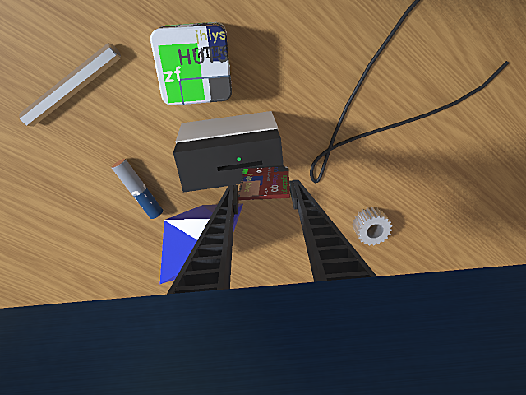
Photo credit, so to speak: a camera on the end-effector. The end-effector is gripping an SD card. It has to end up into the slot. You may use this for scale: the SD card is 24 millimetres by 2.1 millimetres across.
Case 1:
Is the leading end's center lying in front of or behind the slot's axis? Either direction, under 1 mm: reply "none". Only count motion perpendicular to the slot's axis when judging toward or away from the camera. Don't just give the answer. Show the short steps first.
Leading end at (266, 169), slot at (240, 166)
Gap along the axis ≈ 2.8 mm
Pushed straight in, it lands at (265, 167)
Its miss has a component of 5.1 px away from the viewer
Scale that way ≈ 1.7 px/mm
Offset = 5.1 / 1.7 = 3.0 mm
=> Behind
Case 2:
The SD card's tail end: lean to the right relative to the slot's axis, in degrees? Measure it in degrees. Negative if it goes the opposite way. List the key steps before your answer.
Leading end at (266, 169)
30 mm back along its center line: (263, 195)
If it were straight, that would be at (272, 196)
The difference has a component of 8.5 px to the left
At about 2.16 px/mm, that's 8.5 / 2.16 = 3.9 mm
Its tail end leans asin(3.9 / 30) = 7° that way, so its leading end points to the right
=> -7
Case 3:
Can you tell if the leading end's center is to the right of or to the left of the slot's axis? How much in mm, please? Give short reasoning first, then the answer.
Leading end at (266, 169), slot at (240, 166)
Gap along the axis ≈ 2.8 mm
Pushed straight in, it lands at (265, 167)
Its miss has a component of 25.1 px to the right
Scale that way ≈ 1.86 px/mm
Offset = 25.1 / 1.86 = 13.5 mm
=> 13.5 mm right
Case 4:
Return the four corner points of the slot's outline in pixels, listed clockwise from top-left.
(217, 167), (262, 160), (262, 164), (217, 171)
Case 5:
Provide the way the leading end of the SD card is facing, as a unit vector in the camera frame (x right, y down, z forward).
[0.03, -0.47, 0.88]
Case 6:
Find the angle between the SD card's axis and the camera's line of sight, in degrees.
24
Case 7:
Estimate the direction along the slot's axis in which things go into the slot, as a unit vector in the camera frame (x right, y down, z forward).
[-0.10, -0.49, 0.87]
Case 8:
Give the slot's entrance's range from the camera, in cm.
19.6 cm
